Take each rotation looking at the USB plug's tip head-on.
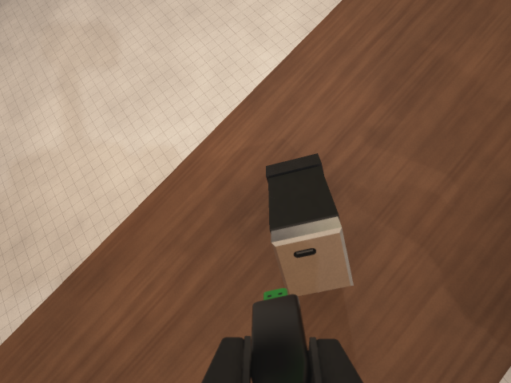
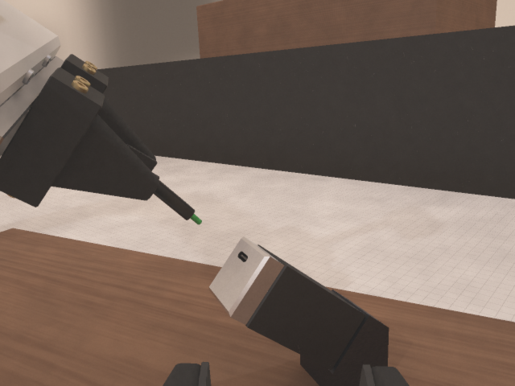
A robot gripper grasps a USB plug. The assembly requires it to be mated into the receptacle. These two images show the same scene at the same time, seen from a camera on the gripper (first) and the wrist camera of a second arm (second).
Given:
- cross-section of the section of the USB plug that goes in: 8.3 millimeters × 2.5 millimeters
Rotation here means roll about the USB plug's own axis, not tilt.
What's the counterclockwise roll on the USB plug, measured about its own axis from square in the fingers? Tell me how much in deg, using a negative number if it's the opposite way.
-15

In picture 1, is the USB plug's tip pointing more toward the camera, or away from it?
Away
